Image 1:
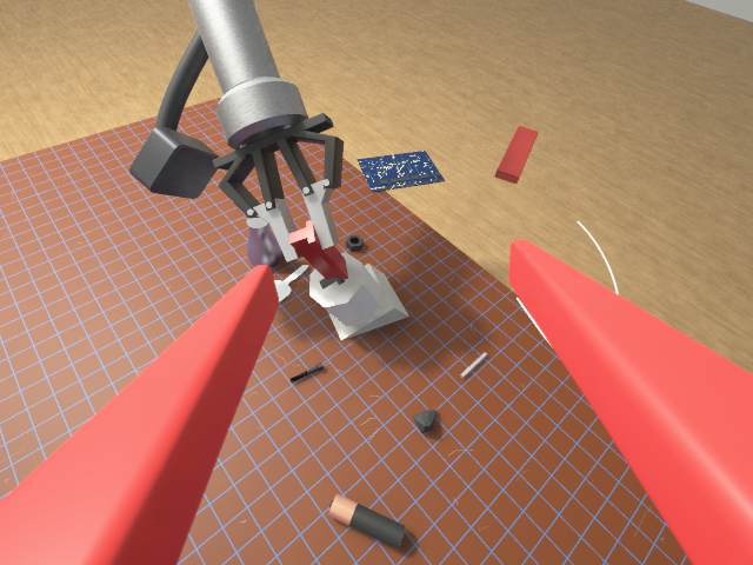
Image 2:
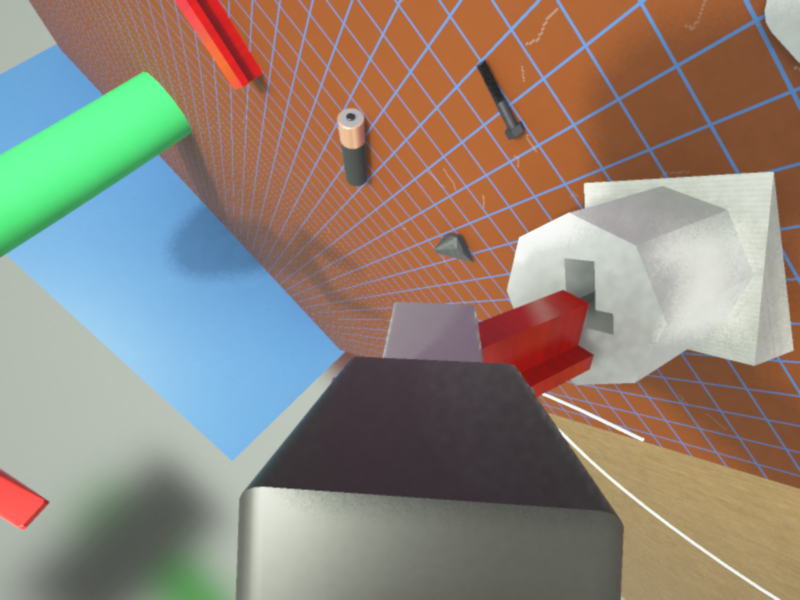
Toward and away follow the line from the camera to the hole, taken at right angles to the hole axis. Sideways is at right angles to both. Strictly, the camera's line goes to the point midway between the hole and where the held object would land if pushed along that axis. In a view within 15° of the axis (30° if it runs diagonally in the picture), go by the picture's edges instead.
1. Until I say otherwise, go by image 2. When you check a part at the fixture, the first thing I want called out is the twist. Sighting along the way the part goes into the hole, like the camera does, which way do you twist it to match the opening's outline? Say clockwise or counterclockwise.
counterclockwise
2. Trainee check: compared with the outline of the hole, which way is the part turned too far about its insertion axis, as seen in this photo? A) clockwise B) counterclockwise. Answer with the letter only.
A
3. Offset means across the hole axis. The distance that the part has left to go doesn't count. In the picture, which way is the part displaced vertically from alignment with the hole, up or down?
Down
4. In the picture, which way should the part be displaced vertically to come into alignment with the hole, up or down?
Up
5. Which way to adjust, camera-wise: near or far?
Near.
